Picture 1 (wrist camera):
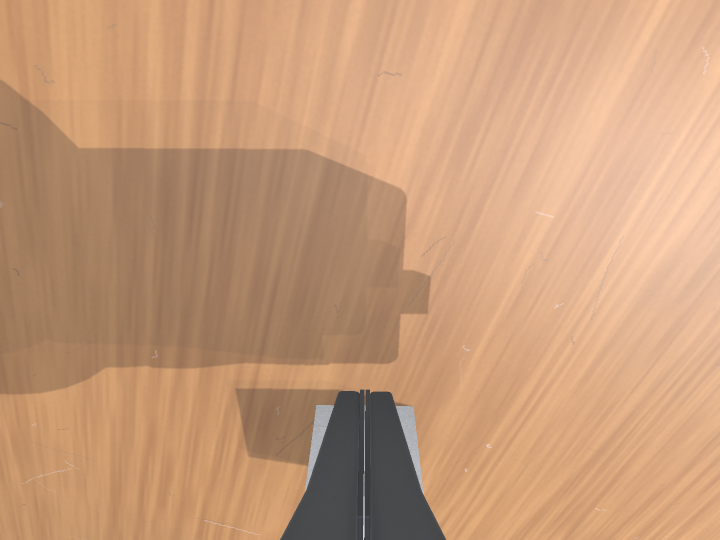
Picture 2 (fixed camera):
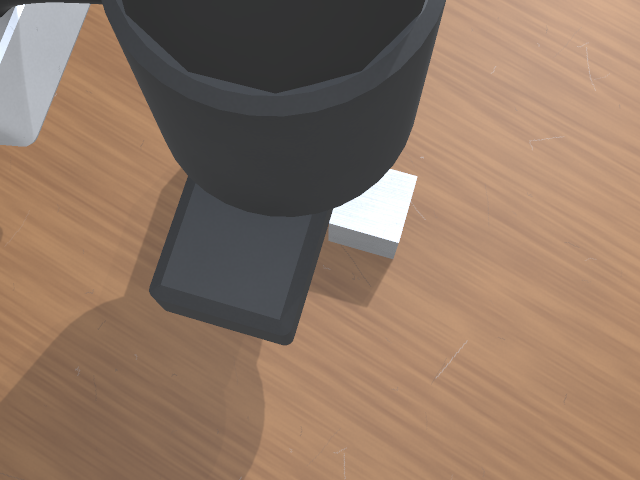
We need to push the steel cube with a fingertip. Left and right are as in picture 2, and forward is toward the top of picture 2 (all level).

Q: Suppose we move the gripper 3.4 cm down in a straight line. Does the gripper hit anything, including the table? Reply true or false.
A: true
